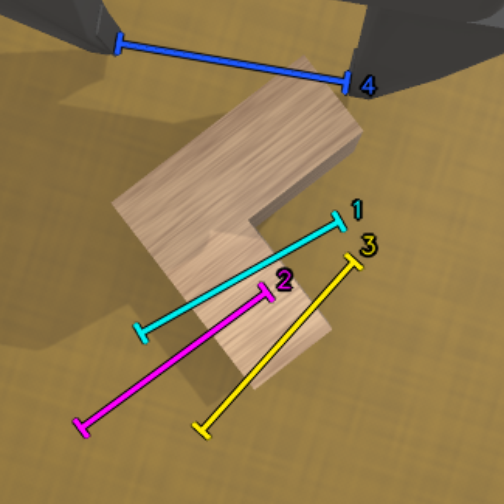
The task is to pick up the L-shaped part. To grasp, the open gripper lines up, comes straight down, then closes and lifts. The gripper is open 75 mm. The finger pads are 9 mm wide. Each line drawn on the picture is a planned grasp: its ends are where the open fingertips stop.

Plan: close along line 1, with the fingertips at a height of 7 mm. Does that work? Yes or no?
Yes
